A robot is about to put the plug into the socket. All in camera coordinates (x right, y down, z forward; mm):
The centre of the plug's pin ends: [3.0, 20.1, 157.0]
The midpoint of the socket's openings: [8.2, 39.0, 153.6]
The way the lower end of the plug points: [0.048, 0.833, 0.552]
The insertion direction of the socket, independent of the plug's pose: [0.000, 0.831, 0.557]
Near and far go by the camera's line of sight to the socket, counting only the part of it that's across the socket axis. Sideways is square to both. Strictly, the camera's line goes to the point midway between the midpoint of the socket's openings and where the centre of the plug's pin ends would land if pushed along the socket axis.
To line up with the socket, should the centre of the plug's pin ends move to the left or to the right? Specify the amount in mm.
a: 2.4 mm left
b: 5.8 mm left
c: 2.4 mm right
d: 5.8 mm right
d
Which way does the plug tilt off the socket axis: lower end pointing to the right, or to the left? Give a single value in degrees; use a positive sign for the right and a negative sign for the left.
3
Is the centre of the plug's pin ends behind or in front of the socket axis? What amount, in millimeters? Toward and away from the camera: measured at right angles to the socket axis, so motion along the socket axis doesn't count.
behind, 13.1 mm
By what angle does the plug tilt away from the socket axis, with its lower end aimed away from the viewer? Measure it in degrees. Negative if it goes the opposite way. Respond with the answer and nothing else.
0
